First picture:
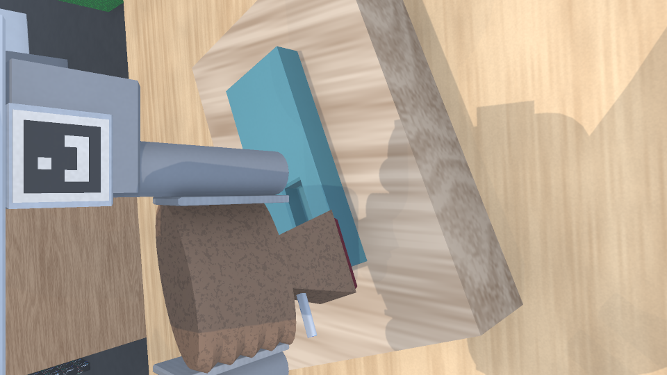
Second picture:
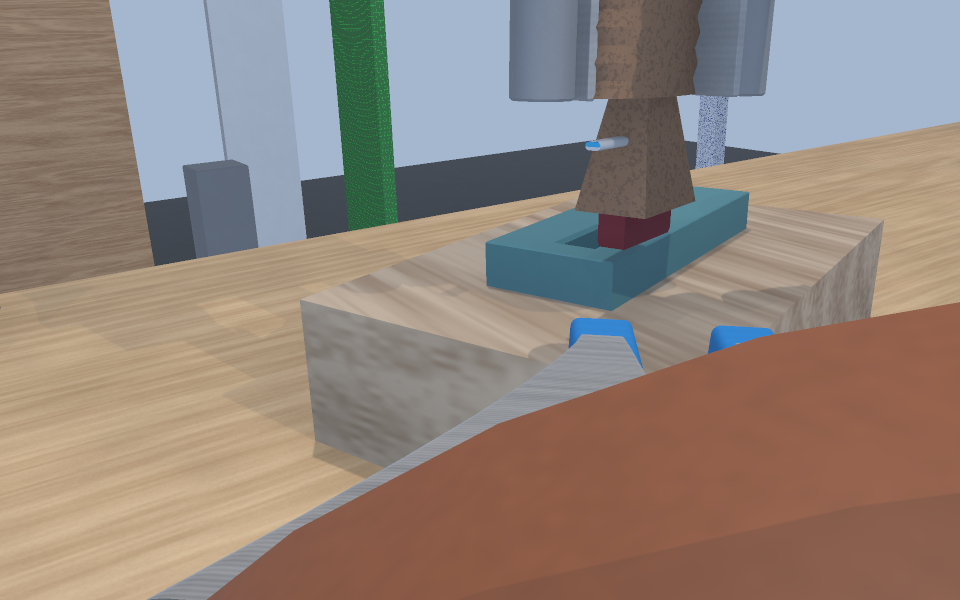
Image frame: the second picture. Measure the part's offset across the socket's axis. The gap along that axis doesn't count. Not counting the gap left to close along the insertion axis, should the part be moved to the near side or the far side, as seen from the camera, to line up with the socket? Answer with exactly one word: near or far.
far

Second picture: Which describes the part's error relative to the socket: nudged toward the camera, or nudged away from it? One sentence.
It's nudged toward the camera.

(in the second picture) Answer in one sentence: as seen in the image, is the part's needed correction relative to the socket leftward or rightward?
Its needed correction is leftward.

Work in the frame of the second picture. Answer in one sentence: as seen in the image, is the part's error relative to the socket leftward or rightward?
Its error is rightward.

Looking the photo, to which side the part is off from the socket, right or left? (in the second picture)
Right

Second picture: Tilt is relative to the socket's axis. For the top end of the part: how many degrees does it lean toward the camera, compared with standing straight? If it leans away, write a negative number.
-3°
